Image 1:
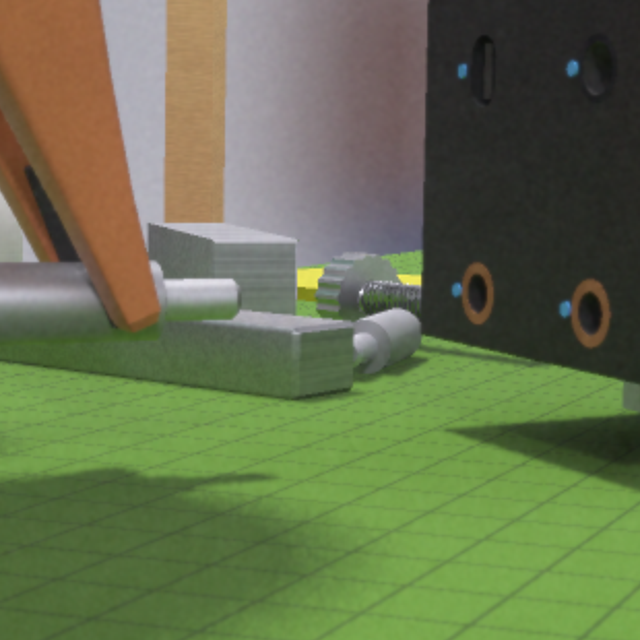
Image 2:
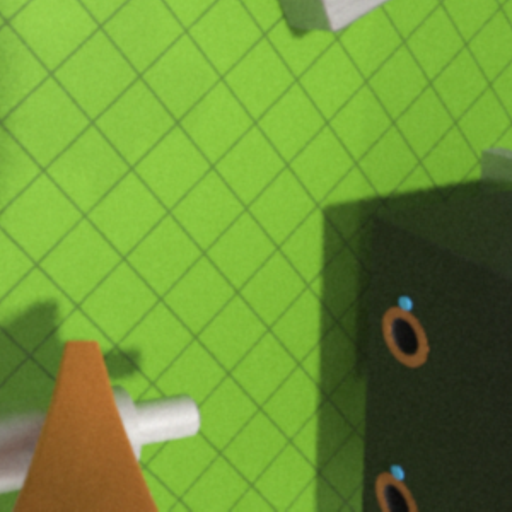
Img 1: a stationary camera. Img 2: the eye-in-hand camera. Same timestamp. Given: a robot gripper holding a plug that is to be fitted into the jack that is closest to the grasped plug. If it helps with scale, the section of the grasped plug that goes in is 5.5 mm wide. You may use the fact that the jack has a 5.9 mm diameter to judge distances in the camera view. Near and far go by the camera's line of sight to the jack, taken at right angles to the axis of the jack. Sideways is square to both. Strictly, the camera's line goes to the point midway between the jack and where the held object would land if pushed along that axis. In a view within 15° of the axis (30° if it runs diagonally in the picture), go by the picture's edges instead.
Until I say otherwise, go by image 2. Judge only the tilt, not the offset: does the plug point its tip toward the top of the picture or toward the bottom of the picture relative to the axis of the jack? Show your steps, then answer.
Tip at (193, 413)
20 mm back along its center line: (63, 435)
If it were straight, that would be at (63, 447)
The difference has a component of 11.0 px toward the top of the picture
At about 8.33 px/mm, that's 11.0 / 8.33 = 1.3 mm
Its rear end leans asin(1.3 / 20) = 4° that way, so its tip points toward the bottom of the picture
Answer: down
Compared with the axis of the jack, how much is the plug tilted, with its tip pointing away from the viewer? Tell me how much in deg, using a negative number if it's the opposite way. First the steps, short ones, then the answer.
Tip at (193, 413)
20 mm back along its center line: (63, 435)
If it were straight, that would be at (63, 447)
The difference has a component of 1.9 px toward the viewer
At about 2.03 px/mm, that's 1.9 / 2.03 = 0.9 mm
Its rear end leans asin(0.9 / 20) = 3° that way, so its tip points away from the viewer
Answer: 3
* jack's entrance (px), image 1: (477, 293)
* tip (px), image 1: (236, 298)
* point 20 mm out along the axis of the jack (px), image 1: (354, 297)
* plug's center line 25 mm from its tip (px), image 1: (43, 303)
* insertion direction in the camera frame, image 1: [0.81, -0.02, 0.58]
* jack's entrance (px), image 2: (404, 336)
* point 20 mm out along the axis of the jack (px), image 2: (301, 362)
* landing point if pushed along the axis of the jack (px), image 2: (406, 357)
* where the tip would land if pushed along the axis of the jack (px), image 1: (488, 291)
